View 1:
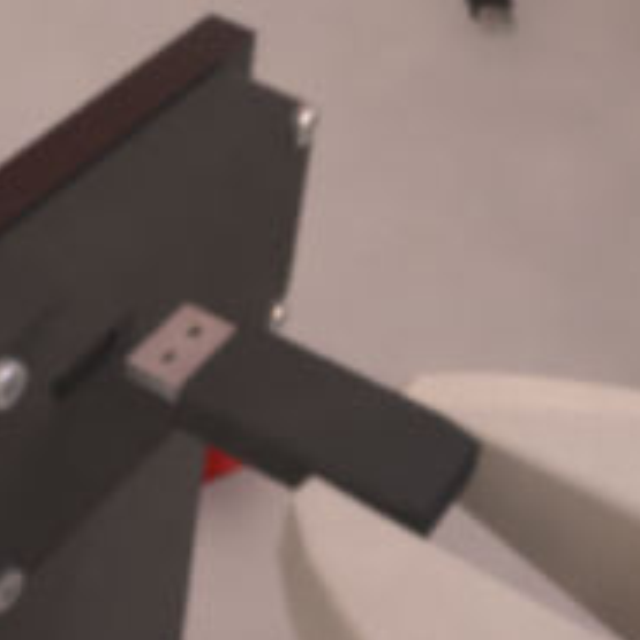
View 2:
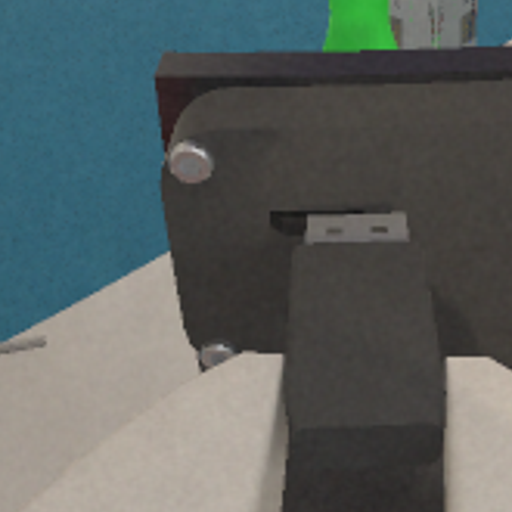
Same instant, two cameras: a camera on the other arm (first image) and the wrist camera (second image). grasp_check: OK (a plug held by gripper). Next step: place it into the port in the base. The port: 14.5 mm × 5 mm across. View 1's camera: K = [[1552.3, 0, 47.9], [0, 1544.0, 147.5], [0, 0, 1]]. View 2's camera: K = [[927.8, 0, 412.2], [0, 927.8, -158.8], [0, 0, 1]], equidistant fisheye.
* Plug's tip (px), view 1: (154, 343)
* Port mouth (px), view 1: (84, 367)
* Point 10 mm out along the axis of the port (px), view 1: (145, 402)
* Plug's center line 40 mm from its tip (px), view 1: (428, 482)
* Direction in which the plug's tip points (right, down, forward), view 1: [-0.79, -0.36, 0.50]
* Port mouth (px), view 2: (318, 223)
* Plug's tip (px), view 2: (356, 226)
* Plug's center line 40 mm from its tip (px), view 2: (366, 427)
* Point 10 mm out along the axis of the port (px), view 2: (316, 264)
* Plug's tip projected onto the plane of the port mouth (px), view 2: (355, 199)
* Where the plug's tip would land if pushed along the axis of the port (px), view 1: (112, 320)
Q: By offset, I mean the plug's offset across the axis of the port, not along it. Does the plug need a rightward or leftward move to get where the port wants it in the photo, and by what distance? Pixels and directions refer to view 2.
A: Leftward, 5.7 mm
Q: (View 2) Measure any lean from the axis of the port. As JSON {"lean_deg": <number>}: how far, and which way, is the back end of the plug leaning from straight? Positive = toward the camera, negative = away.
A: {"lean_deg": 2}
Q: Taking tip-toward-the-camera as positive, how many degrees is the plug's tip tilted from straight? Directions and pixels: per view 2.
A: -2 degrees
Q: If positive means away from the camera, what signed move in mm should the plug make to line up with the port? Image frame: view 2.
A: +4.8 mm
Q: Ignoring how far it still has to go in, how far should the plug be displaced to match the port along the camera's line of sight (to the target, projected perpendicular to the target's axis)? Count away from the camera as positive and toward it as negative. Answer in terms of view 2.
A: +4.8 mm
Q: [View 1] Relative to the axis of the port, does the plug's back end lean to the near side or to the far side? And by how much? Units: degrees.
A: Near side, 1°
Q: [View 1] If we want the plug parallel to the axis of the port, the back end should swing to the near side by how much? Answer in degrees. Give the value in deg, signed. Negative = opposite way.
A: -1
